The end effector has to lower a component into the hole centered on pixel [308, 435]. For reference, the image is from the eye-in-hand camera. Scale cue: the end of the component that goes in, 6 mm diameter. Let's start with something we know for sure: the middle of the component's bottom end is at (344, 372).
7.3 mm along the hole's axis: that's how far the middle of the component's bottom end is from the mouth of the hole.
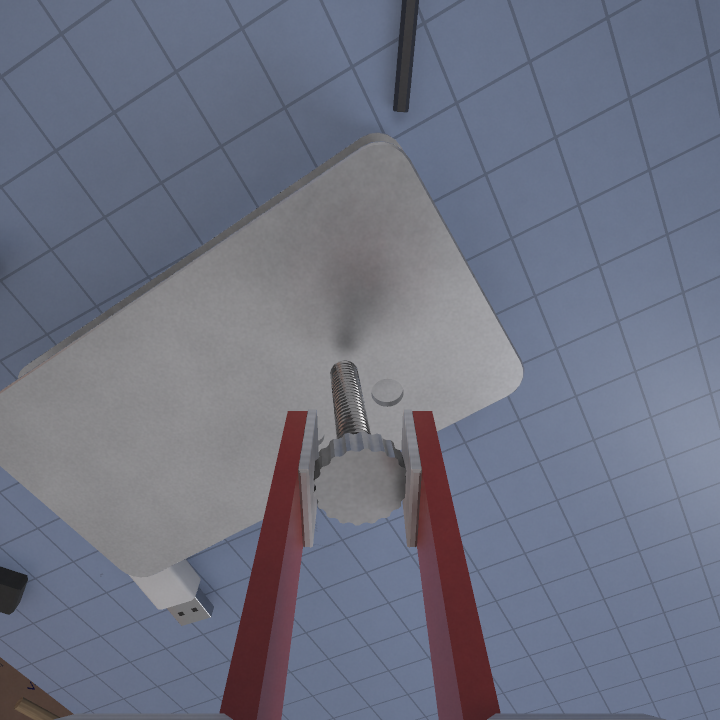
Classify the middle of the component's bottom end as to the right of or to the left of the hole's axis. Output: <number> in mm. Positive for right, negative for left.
6
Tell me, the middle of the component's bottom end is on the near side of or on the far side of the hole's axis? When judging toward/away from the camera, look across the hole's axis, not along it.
Near side
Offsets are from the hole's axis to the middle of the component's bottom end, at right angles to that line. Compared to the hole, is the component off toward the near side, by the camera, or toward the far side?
Toward the near side, 22 mm.
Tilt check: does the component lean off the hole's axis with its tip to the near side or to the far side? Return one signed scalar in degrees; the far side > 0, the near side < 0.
1
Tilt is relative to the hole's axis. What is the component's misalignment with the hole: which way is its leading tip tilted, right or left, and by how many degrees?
Left, 5 degrees
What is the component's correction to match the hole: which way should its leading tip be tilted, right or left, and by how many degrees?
Right, 5 degrees
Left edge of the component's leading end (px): (330, 371)
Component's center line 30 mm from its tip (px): (357, 459)
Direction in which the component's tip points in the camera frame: [-0.10, -0.44, 0.89]
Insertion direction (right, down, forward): [0.00, -0.45, 0.89]
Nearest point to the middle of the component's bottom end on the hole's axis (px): (306, 453)
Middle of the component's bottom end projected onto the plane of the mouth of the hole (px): (344, 356)
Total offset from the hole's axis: 23 mm
